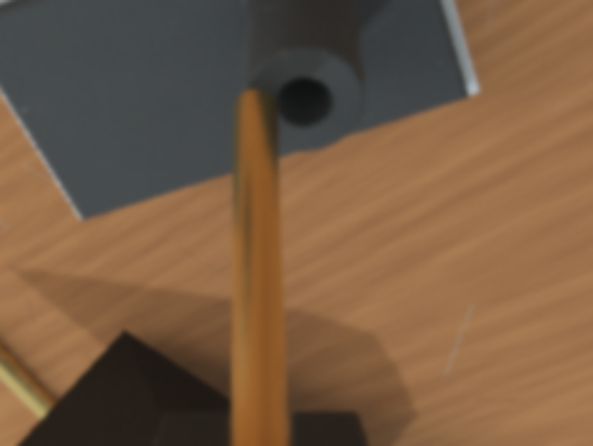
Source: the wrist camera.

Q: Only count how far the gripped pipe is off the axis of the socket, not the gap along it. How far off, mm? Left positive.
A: 6.6 mm
